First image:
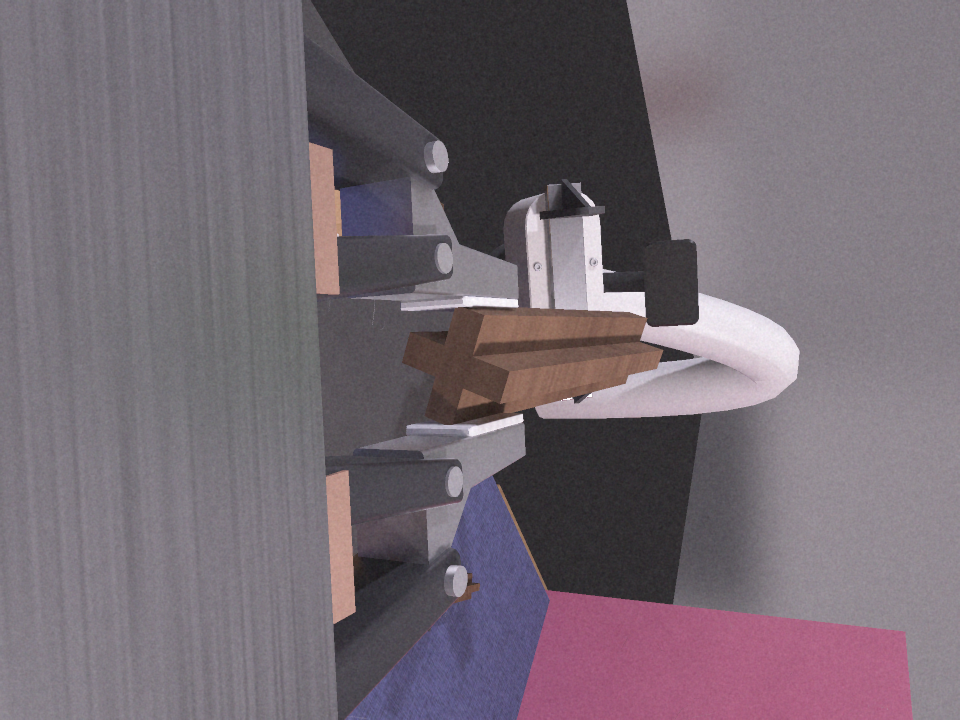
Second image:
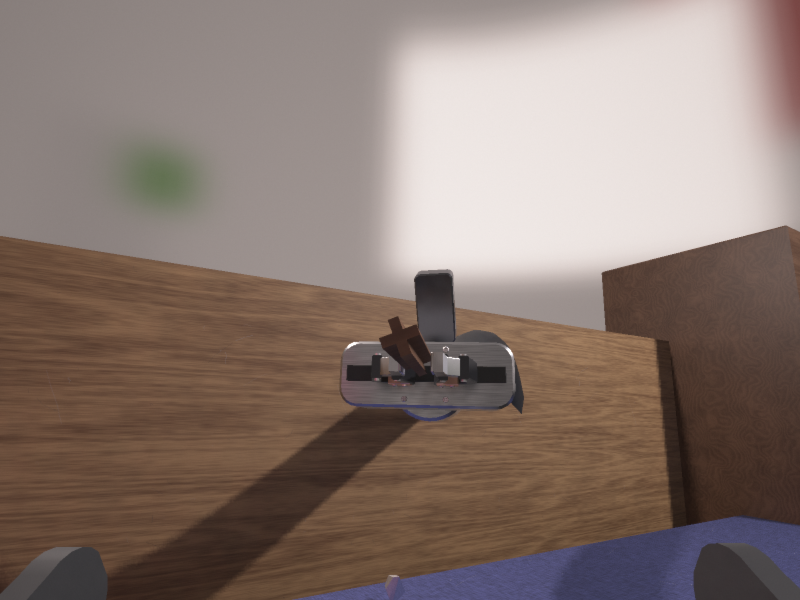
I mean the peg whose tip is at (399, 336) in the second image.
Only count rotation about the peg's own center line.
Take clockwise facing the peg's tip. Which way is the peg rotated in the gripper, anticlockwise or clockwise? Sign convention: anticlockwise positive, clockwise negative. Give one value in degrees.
21
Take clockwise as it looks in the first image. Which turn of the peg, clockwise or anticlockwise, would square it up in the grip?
anticlockwise
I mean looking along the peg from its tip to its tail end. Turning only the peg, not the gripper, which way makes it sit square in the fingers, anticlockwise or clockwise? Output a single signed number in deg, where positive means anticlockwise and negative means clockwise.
-21
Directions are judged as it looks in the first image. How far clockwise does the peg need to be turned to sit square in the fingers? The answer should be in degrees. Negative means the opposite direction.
-21
